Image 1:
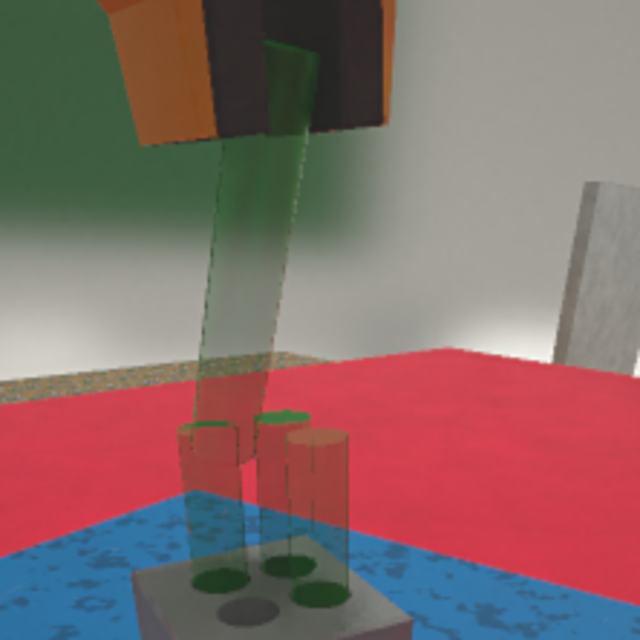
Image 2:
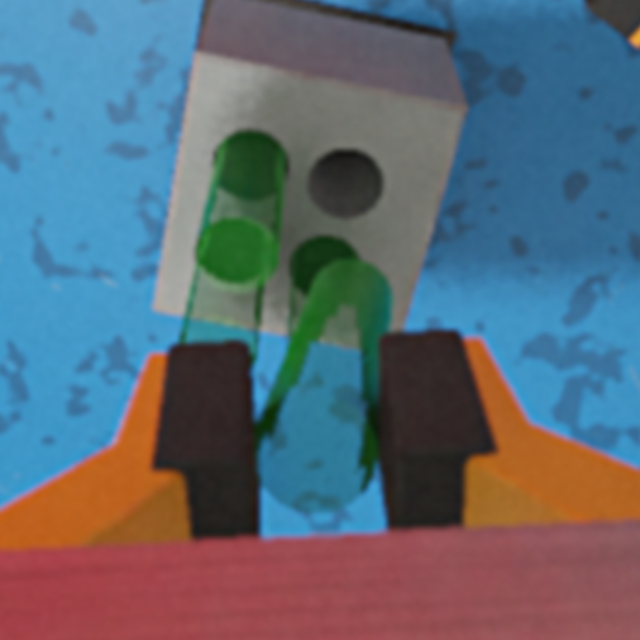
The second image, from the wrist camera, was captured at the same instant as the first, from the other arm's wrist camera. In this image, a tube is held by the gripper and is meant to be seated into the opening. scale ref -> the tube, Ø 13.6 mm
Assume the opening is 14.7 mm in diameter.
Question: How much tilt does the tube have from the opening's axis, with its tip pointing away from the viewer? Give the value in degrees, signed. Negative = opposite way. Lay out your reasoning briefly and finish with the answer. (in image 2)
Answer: Tip at (352, 298)
50 mm back along its center line: (327, 396)
If it were straight, that would be at (360, 491)
The difference has a component of 87.2 px toward the viewer
At about 6.69 px/mm, that's 87.2 / 6.69 = 13.0 mm
Its rear end leans asin(13.0 / 50) = 15° that way, so its tip points away from the viewer
Answer: +15
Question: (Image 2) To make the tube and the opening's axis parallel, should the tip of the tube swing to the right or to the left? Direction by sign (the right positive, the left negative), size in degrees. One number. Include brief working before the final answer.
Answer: Tip at (352, 298)
50 mm back along its center line: (327, 396)
If it were straight, that would be at (360, 491)
The difference has a component of 28.2 px to the left
At about 8.13 px/mm, that's 28.2 / 8.13 = 3.5 mm
Its rear end leans asin(3.5 / 50) = 4° that way, so its tip points to the right
Answer: -4
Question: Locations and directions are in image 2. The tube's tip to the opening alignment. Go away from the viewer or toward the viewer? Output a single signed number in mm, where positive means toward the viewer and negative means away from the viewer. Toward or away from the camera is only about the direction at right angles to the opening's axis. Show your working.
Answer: Image 2: tip at (352, 298), opening at (345, 184)
Image 1: tip at (222, 451), opening at (248, 611)
Let g be the gap along the axis, d the offset away from image 2's camera, and s the offset to the right in image 2
s ≈ 0.3 mm
In image 2 it looks 18.6 mm out along the axis: 0.39 g + 0.92 d = 18.6
In image 1 it looks 34.0 mm out along the axis: 0.88 g + 0.39 d - 0.26 s = 34.0
Solving: g = 36.7 mm, d = 4.7 mm
Answer: +4.7
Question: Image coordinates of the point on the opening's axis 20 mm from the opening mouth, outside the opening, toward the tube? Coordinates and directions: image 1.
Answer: (242, 530)
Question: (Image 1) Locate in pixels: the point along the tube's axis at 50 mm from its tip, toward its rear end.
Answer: (259, 182)
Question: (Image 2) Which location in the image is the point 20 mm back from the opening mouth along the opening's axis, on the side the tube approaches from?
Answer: (347, 228)
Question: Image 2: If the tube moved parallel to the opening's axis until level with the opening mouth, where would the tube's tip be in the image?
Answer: (348, 206)
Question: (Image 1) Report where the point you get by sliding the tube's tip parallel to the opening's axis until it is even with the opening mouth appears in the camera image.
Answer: (235, 605)
